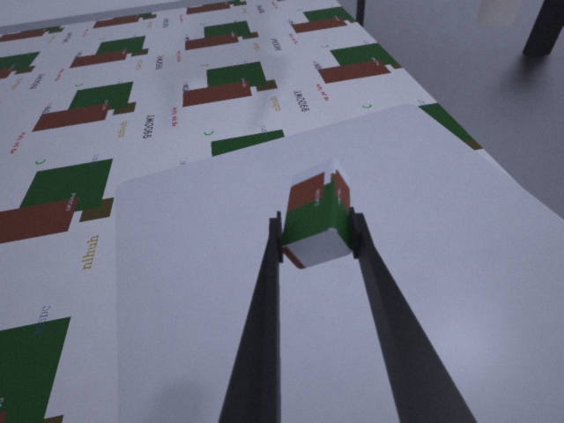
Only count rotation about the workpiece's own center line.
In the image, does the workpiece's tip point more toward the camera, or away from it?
away
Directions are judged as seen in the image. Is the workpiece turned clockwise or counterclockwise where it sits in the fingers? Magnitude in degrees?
counterclockwise, 30.1°
